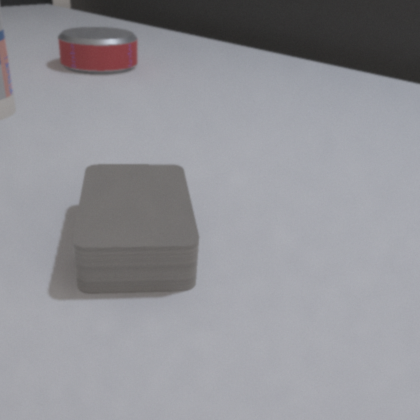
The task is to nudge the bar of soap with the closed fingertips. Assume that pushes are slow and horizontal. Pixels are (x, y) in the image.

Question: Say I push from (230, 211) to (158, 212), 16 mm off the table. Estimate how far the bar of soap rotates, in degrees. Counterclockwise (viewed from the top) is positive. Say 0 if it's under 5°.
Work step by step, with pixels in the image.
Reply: In the image, it goes mostly left.
The center of mass is at (136, 220). Projected to the push's height, it's at (136, 212).
The push's line passes through the center of mass.
Pushing left, through the center of mass, slides it with almost no turn.
Answer: 0
